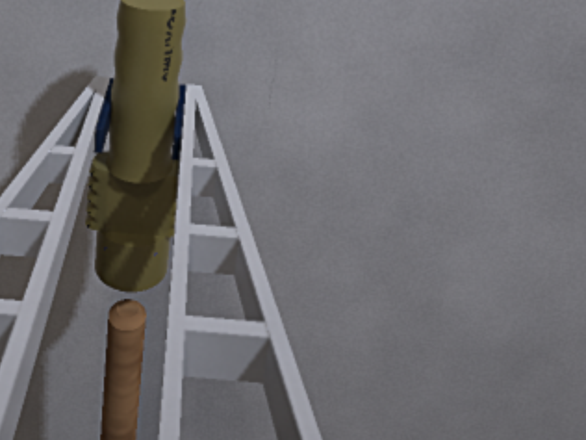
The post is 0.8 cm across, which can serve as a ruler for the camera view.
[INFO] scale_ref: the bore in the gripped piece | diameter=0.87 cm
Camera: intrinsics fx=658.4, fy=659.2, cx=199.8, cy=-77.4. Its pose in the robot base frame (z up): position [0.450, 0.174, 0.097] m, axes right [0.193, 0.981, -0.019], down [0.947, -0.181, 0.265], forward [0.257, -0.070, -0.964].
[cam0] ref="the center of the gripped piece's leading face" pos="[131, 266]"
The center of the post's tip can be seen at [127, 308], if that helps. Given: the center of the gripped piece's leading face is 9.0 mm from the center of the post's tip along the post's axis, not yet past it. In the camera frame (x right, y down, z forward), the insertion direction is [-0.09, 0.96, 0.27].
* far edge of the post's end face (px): [128, 299]
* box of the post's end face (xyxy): [116, 299, 138, 317]
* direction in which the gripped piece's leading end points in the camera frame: [-0.09, 0.98, 0.20]
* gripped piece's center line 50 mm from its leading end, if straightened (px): [147, 51]
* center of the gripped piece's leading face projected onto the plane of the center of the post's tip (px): [128, 300]
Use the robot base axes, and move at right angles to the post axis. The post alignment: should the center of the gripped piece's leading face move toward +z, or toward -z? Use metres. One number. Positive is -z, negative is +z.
-0.0020
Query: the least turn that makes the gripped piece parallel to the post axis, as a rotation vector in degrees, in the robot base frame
[1, 4, 0]
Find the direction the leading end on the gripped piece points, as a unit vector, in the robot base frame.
[0.96, -0.28, 0.07]
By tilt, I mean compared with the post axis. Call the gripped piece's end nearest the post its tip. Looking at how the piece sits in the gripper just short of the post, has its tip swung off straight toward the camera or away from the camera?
Its tip has swung 4.1° toward the camera.
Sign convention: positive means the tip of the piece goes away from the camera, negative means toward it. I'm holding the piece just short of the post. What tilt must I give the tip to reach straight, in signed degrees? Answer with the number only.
4.1
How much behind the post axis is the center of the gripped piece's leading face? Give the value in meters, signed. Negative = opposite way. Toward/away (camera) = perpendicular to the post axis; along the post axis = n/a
0.0020
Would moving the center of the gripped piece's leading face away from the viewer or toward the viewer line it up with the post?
toward
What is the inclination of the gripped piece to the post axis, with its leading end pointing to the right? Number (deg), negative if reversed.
-0.4
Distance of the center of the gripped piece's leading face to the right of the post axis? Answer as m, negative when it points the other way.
0.0001
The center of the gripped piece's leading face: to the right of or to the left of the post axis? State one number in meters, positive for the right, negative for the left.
0.0001
